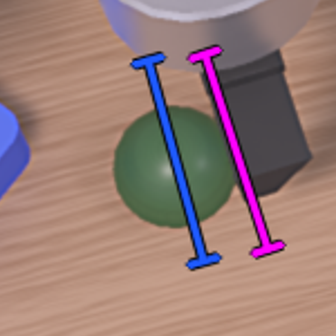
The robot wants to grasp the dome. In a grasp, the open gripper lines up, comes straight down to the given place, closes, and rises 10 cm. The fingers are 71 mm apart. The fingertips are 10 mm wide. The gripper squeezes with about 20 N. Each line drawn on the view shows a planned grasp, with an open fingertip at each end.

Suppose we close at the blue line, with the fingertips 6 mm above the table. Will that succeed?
Yes.
